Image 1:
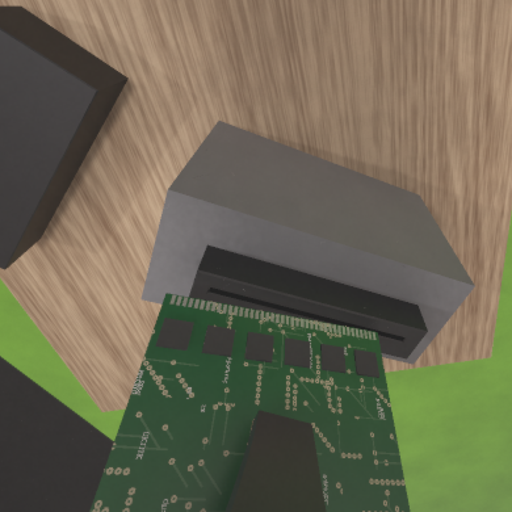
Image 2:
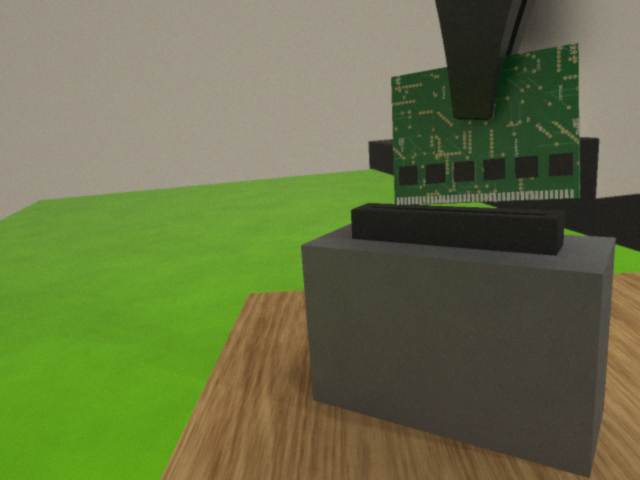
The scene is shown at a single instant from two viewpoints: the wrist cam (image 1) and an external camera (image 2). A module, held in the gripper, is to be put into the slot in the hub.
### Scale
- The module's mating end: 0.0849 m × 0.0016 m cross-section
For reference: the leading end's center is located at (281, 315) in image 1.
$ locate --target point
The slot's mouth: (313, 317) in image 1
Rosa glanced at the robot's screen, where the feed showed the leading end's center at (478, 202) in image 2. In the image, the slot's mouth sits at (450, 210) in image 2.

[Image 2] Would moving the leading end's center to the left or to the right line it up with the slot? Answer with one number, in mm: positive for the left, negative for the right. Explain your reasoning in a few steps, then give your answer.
Leading end at (478, 202), slot at (450, 210)
Gap along the axis ≈ 4.8 mm
Pushed straight in, it lands at (478, 212)
Its miss has a component of 28.5 px to the right
Scale that way ≈ 2.18 px/mm
Offset = 28.5 / 2.18 = 13.1 mm
=> 13.1

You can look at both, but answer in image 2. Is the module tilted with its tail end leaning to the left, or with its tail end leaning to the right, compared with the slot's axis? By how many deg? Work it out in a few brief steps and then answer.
Leading end at (478, 202)
30 mm back along its center line: (477, 137)
If it were straight, that would be at (479, 136)
The difference has a component of 1.3 px to the left
At about 2.29 px/mm, that's 1.3 / 2.29 = 0.6 mm
Its tail end leans asin(0.6 / 30) = 1° that way, so its leading end points to the right
=> Left, 1°

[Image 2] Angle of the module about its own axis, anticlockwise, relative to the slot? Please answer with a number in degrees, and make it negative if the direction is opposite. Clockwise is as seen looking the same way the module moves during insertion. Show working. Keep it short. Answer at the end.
Across its leading end, its midline runs from (399, 205) to (574, 198)
Matched to the slot, that would run from (399, 205) to (574, 198)
So it's rolled about 0°
=> 0

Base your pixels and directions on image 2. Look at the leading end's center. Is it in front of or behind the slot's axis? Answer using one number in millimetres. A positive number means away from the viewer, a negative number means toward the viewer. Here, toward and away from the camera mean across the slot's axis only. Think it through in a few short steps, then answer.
Image 2: leading end at (478, 202), slot at (450, 210)
Image 1: leading end at (281, 315), slot at (313, 317)
Let g be the gap along the axis, d the offset away from image 2's camera, and s the offset to the right in image 2
s ≈ 13.1 mm
In image 2 it looks 3.5 mm out along the axis: 0.98 g + 0.2 d = 3.5
In image 1 it looks -1.3 mm out along the axis: 0.73 g + 0.68 d - 0.07 s = -1.3
Solving: g = 4.7 mm, d = -5.6 mm
=> -5.6

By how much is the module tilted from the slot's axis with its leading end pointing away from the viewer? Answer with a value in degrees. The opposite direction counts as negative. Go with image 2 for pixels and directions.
-11

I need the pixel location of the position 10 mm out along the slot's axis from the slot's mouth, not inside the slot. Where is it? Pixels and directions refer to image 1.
(313, 337)

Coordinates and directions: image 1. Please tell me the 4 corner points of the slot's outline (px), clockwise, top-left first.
(212, 288), (403, 337), (400, 341), (211, 293)

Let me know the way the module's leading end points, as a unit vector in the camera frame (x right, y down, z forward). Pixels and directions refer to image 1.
[-0.06, -0.63, 0.77]

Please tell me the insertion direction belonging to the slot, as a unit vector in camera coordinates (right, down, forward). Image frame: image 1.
[-0.06, -0.48, 0.88]

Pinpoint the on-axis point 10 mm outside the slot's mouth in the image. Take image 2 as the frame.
(450, 190)

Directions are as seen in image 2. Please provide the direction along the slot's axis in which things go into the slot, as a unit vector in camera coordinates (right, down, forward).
[0.07, 0.97, 0.24]

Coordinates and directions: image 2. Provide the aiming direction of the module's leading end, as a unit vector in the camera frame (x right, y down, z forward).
[0.04, 1.00, 0.06]

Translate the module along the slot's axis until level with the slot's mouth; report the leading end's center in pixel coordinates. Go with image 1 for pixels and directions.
(281, 305)

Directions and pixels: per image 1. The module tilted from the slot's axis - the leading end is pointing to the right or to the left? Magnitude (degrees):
Left, 1°

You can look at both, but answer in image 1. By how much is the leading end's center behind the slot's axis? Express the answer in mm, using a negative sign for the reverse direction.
-6.4

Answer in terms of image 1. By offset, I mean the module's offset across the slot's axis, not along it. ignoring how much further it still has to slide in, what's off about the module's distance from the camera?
it's too close
